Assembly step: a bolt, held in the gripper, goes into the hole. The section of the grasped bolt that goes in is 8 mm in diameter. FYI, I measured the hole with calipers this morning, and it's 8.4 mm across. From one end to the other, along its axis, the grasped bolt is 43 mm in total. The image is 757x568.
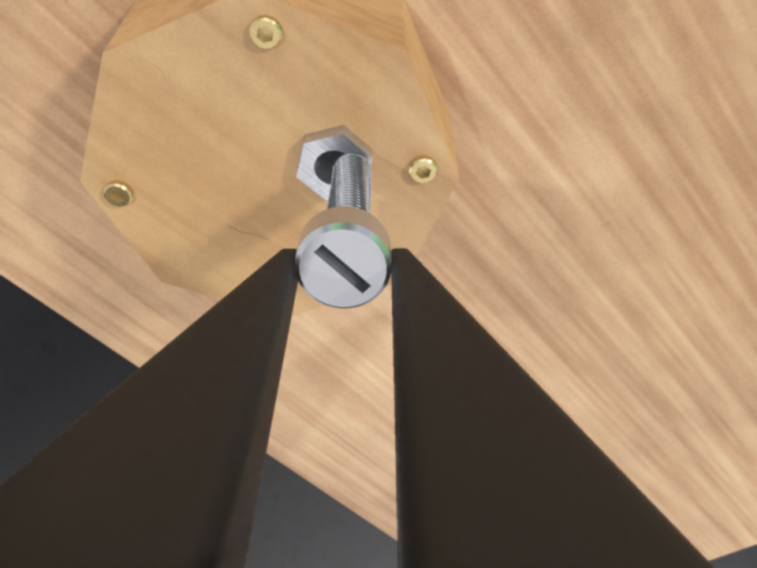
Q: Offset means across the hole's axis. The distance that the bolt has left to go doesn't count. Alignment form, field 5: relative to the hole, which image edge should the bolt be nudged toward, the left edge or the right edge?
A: Left edge
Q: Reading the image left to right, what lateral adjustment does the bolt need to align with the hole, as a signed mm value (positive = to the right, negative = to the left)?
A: -3.8 mm
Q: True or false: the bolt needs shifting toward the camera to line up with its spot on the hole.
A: False
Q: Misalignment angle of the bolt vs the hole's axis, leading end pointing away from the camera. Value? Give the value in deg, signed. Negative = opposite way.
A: +12
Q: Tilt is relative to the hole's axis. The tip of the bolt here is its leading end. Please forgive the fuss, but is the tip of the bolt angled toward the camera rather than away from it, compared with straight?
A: No
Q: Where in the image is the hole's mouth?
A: (334, 168)
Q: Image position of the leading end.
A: (352, 170)
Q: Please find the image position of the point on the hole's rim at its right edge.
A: (354, 169)
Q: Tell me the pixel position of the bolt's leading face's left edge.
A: (333, 169)
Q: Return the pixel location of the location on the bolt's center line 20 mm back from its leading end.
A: (348, 210)
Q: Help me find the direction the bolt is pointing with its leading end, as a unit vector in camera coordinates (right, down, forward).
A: [0.01, -0.49, 0.87]
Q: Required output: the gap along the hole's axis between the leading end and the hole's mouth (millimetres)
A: 2.1
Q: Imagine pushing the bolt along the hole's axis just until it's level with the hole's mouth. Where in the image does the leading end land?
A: (352, 165)
